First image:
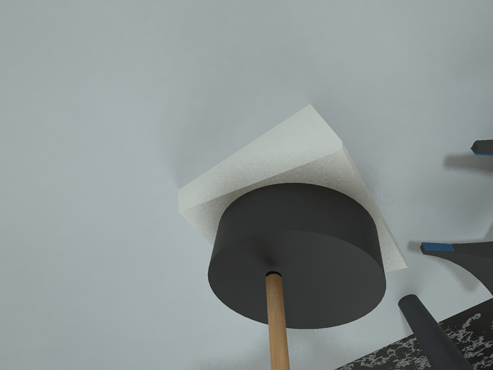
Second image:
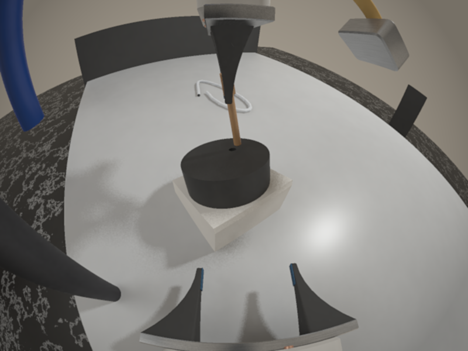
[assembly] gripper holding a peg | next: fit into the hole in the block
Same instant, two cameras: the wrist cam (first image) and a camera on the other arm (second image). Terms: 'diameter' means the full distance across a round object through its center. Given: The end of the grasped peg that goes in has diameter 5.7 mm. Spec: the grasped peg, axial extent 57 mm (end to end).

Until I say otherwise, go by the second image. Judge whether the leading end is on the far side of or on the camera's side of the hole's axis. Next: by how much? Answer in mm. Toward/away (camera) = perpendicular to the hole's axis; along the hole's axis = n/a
0 mm
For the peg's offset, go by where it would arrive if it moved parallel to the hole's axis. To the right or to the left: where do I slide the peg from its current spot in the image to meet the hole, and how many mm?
To the left, 5 mm
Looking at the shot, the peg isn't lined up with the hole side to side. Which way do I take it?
Left
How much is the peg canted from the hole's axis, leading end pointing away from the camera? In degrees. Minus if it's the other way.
8
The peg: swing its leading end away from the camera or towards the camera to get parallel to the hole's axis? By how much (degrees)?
towards, 8°
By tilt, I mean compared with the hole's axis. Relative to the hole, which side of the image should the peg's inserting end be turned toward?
Left
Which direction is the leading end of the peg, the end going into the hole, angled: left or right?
right
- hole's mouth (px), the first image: (273, 275)
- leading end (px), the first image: (273, 276)
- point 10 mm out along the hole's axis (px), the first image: (271, 299)
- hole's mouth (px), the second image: (232, 149)
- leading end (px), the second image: (237, 144)
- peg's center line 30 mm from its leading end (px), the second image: (231, 109)
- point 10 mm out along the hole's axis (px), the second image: (230, 137)
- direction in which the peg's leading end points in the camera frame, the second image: [0.15, 0.75, 0.64]
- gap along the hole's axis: 3 mm
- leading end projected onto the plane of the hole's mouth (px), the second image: (238, 148)
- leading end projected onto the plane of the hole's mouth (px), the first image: (274, 268)
